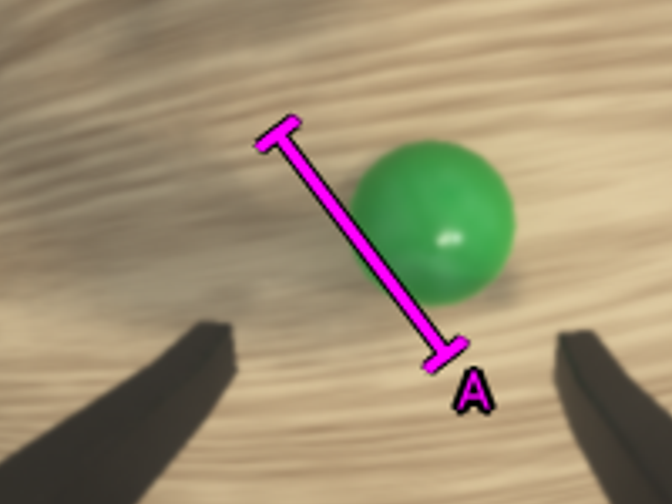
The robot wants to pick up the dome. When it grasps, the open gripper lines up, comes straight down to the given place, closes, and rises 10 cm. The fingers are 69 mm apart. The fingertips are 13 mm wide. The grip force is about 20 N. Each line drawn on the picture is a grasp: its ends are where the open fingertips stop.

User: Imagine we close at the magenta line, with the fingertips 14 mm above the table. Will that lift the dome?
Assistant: No
